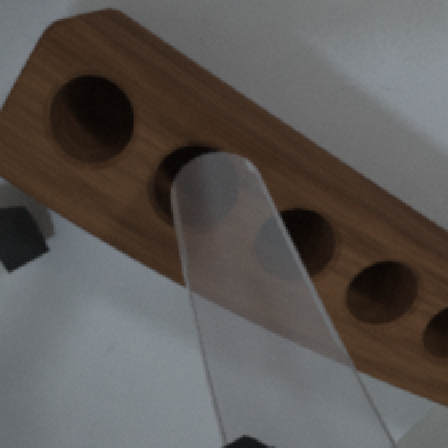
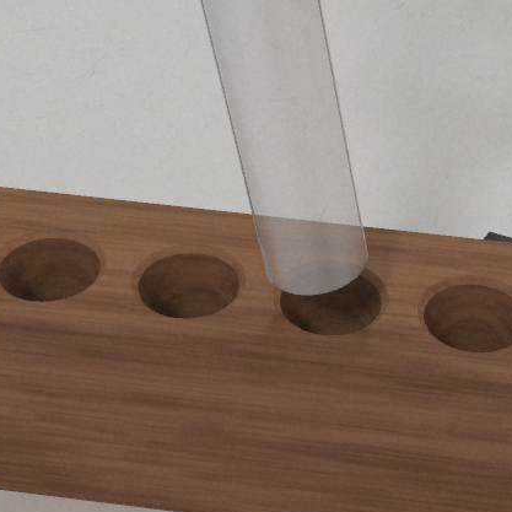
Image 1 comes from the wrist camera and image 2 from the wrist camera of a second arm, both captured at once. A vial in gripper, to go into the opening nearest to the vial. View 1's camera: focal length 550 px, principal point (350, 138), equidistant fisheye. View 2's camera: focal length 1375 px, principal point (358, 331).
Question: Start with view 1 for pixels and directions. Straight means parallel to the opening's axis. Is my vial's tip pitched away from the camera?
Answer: No.
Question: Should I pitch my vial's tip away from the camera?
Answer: Yes.
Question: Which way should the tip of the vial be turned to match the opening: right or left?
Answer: Right
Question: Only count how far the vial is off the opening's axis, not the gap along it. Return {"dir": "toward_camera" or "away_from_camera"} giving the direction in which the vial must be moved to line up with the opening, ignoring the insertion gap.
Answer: {"dir": "away_from_camera"}
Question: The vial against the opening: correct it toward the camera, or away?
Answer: away
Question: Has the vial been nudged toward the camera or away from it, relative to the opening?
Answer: Toward it
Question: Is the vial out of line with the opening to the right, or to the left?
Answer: right
